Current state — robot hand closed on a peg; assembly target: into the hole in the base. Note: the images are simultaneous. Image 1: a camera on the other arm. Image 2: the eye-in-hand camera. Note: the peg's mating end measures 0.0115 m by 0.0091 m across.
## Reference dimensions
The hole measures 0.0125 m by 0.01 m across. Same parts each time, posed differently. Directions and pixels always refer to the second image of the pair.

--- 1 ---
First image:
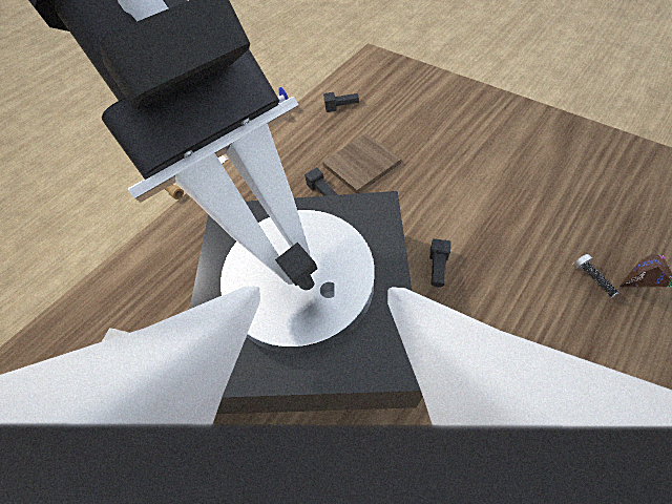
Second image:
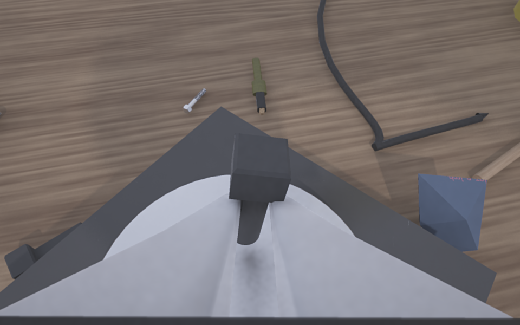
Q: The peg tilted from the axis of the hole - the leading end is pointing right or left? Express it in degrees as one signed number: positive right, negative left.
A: -9
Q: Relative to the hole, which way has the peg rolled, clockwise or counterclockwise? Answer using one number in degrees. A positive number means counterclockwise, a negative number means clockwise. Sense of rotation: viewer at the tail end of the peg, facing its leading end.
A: 38
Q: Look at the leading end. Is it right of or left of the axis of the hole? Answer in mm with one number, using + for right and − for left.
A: 9.5
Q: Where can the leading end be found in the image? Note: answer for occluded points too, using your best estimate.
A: [244, 232]

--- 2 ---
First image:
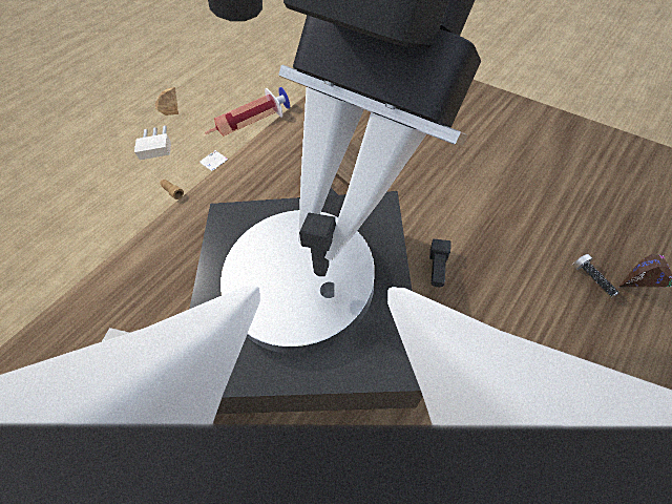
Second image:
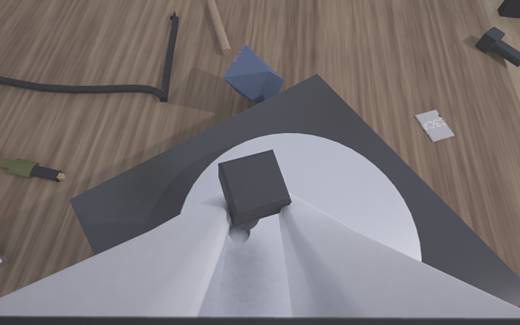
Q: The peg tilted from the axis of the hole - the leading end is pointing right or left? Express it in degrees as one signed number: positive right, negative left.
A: -3
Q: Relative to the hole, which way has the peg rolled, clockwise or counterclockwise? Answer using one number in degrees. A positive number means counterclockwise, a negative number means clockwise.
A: -16
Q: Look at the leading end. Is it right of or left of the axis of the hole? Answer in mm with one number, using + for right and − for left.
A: 3.3
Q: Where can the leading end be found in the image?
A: [244, 215]

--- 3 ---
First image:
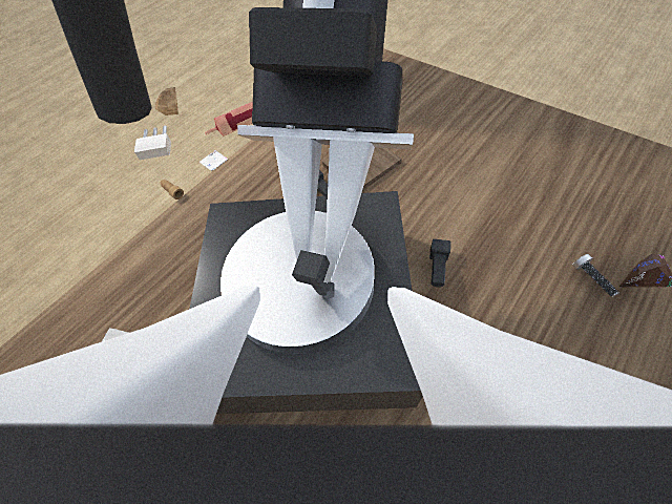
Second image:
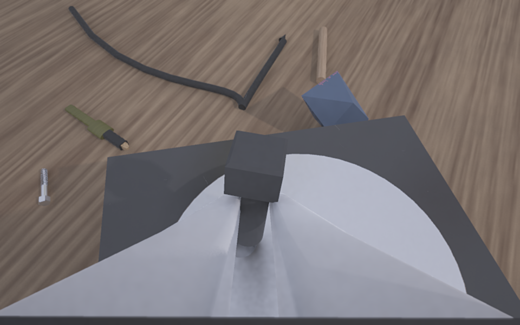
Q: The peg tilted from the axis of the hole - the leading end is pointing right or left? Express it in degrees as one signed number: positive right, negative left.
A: -6
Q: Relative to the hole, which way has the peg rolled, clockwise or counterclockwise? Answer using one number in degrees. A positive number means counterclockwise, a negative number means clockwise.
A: -20
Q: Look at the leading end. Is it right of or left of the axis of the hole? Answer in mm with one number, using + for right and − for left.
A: 2.9
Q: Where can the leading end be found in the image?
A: [247, 233]

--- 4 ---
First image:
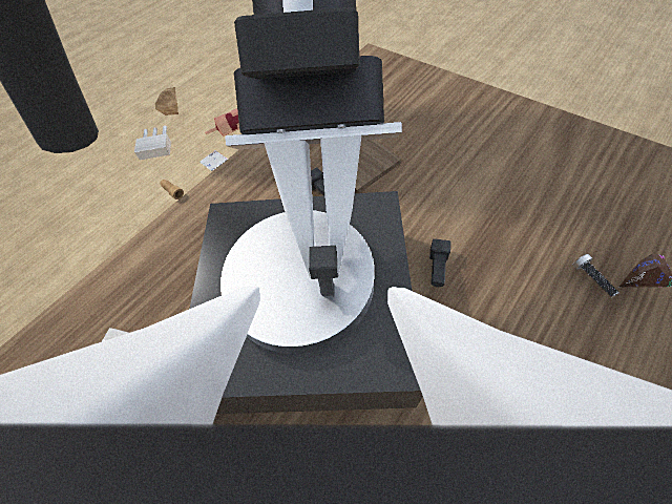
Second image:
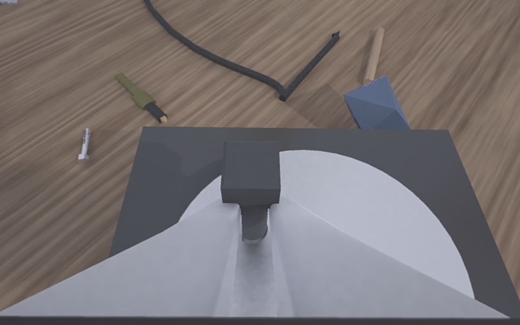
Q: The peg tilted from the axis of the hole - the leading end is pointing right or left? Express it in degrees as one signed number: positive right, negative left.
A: 0
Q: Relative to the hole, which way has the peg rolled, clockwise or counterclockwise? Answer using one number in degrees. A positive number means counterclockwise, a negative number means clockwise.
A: 0
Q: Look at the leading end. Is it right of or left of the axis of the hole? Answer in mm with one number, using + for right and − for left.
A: 0.0
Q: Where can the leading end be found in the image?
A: [251, 226]

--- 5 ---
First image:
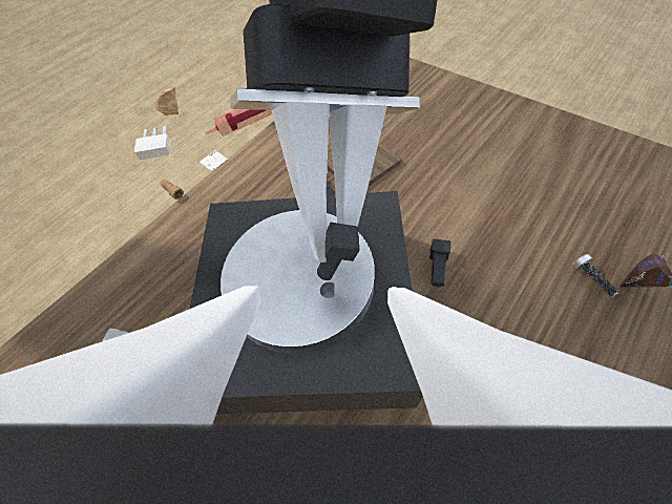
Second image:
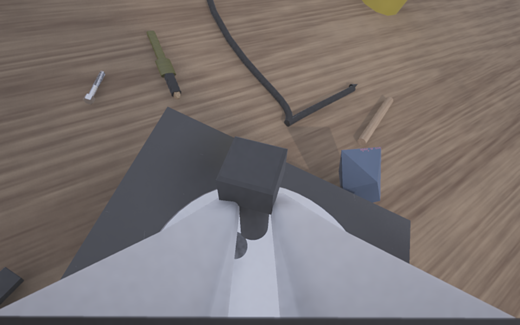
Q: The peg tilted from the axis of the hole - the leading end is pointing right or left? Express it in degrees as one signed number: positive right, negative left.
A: 19
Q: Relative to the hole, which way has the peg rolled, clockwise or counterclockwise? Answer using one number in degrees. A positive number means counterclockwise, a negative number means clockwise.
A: -1
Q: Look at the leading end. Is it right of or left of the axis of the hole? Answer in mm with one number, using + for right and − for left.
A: 0.1
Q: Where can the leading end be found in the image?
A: [253, 226]
